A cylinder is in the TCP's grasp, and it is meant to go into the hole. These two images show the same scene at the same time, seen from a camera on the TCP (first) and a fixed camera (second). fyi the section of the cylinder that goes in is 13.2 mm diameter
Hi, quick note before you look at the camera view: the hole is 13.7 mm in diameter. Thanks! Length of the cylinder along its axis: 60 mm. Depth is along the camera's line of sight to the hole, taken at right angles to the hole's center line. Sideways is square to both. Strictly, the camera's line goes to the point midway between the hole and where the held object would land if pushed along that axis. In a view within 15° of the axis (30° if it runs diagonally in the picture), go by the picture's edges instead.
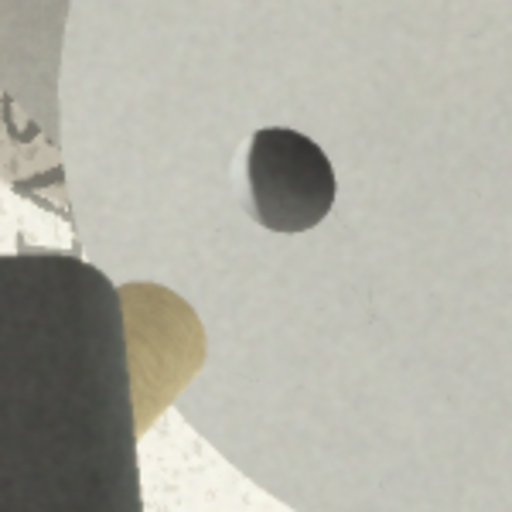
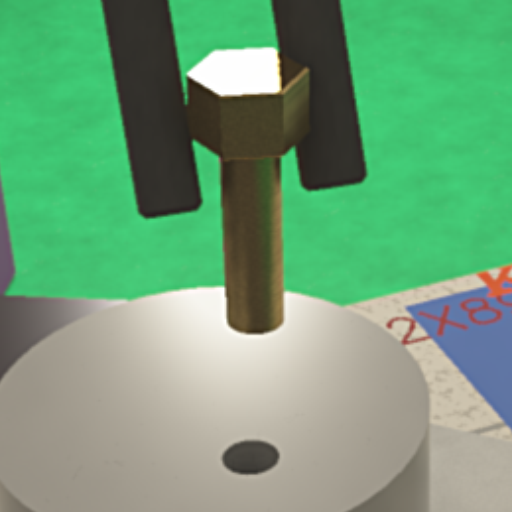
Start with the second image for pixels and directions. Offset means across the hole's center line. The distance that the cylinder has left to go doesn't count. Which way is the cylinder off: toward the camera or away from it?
Away from the camera, 0.7 mm.
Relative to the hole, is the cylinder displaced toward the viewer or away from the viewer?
Away from the viewer
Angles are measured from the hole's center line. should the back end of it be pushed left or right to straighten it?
left
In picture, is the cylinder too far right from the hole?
Yes
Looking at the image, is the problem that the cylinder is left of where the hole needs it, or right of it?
It's right of it.
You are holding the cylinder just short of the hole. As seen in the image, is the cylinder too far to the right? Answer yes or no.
Yes
